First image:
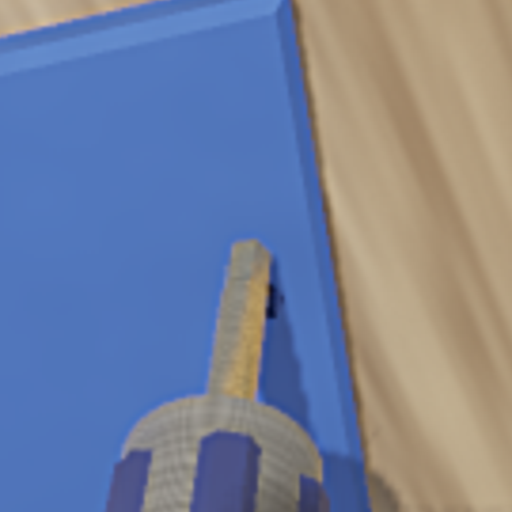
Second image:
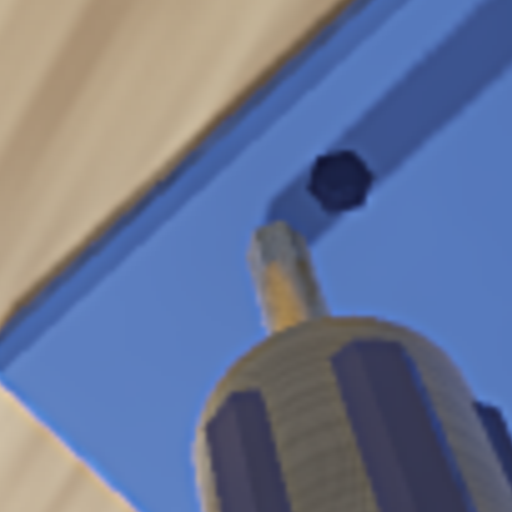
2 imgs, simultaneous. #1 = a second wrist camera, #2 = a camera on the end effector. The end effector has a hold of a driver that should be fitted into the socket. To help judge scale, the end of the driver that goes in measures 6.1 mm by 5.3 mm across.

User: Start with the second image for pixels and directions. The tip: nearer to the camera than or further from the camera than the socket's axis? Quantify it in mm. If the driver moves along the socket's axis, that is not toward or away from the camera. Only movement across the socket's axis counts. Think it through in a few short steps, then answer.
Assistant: The second image: tip at (275, 247), socket at (340, 182)
The first image: tip at (249, 254), socket at (260, 302)
Let g be the gap along the axis, d the offset away from the second image's camera, and s the offset to the right in the second image
s ≈ -6.0 mm
In the second image it looks 6.4 mm out along the axis: 0.31 g + 0.95 d + 0.05 s = 6.4
In the first image it looks -6.5 mm out along the axis: 0.51 g - 0.57 d + 0.65 s = -6.5
Solving: g = 2.0 mm, d = 6.4 mm
Answer: further, 6.4 mm

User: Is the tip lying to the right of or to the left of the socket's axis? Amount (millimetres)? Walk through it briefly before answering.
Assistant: Tip at (275, 247), socket at (340, 182)
Gap along the axis ≈ 1.9 mm
Pushed straight in, it lands at (276, 240)
Its miss has a component of 60.0 px to the left
Scale that way ≈ 10.08 px/mm
Offset = 60.0 / 10.08 = 6.0 mm
Answer: left, 6.0 mm

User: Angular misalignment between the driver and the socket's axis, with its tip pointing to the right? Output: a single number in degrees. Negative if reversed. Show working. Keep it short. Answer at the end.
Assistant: Tip at (275, 247)
50 mm back along its center line: (352, 494)
If it were straight, that would be at (250, 474)
The difference has a component of 103.4 px to the right
At about 13.08 px/mm, that's 103.4 / 13.08 = 7.9 mm
Its tail end leans asin(7.9 / 50) = 9° that way, so its tip points to the left
Answer: -9

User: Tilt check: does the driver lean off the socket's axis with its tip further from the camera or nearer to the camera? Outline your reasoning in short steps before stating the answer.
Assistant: Tip at (275, 247)
50 mm back along its center line: (352, 494)
If it were straight, that would be at (250, 474)
The difference has a component of 16.6 px further from the camera
At about 11.67 px/mm, that's 16.6 / 11.67 = 1.4 mm
Its tail end leans asin(1.4 / 50) = 2° that way, so its tip points nearer to the camera
Answer: nearer
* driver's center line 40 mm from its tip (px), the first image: (223, 455)
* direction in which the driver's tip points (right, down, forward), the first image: [0.16, -0.71, 0.69]
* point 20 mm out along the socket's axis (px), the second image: (338, 253)
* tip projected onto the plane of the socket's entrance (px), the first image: (249, 248)
